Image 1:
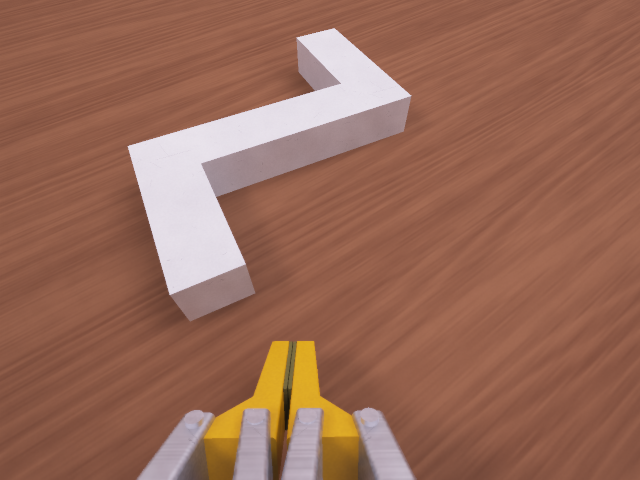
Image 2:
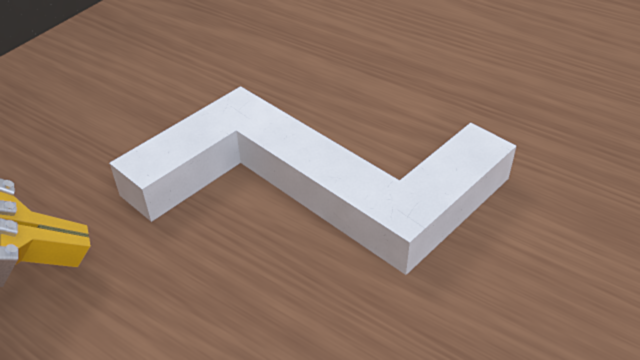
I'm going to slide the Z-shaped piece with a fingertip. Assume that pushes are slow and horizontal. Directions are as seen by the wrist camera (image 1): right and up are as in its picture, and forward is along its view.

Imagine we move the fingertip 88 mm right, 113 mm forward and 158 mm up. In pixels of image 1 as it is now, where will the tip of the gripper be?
(438, 65)

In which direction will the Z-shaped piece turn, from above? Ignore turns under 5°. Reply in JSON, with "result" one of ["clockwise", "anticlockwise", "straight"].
{"result": "straight"}
